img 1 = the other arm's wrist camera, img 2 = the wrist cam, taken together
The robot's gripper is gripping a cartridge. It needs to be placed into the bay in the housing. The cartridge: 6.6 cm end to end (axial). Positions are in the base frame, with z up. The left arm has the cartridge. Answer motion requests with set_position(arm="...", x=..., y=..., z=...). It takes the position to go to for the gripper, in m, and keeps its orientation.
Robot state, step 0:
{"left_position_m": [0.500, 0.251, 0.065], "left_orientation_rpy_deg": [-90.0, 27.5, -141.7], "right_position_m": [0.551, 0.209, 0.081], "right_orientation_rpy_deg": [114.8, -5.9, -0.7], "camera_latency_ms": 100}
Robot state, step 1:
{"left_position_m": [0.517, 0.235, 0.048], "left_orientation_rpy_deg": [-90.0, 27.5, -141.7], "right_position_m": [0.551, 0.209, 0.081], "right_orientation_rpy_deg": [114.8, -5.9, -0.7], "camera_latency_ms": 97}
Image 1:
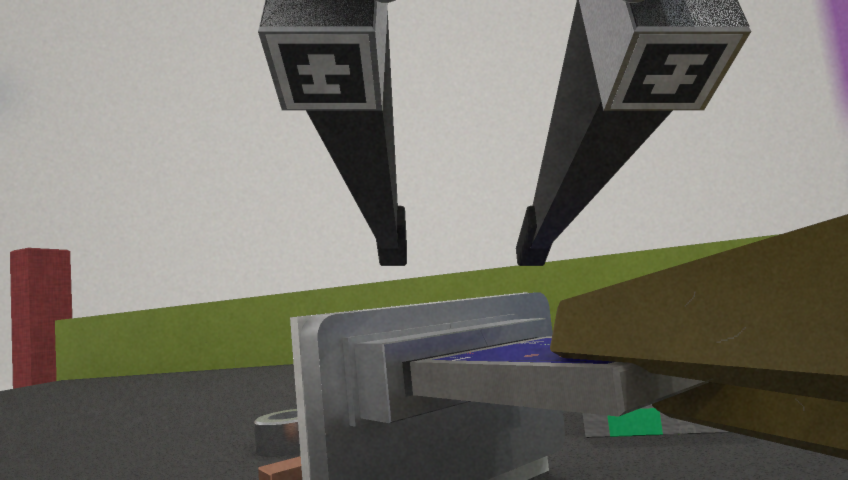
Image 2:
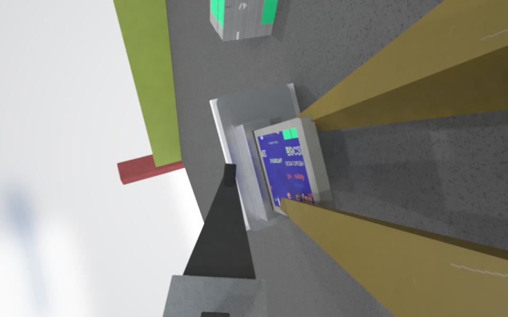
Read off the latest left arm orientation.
[-90.0, 27.5, -141.7]
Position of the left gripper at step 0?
[0.500, 0.251, 0.065]
